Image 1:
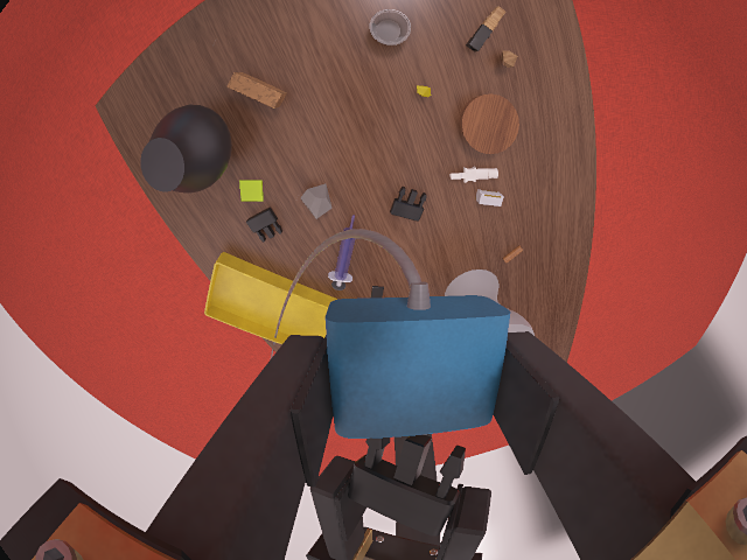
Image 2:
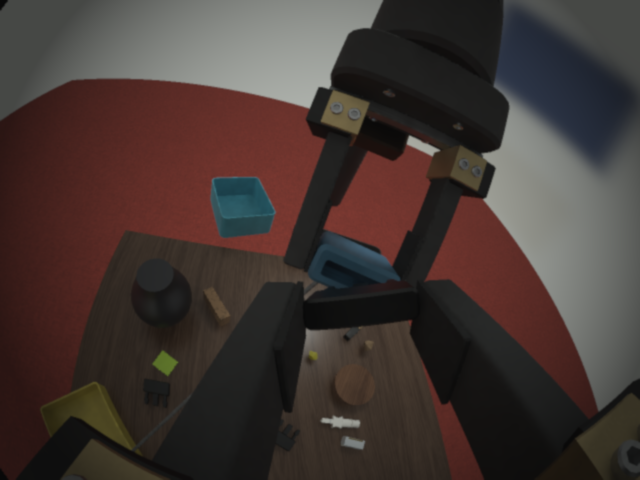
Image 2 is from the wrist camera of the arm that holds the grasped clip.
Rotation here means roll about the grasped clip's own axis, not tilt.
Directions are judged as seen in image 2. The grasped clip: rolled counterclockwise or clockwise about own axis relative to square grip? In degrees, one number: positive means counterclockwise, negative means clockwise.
7

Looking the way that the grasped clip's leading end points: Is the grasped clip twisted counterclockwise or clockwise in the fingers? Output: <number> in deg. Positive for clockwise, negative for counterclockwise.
-7

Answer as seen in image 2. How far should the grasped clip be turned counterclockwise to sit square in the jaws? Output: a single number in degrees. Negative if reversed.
-7

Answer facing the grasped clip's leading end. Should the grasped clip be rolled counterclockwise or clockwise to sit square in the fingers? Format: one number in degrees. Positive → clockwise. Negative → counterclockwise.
-7
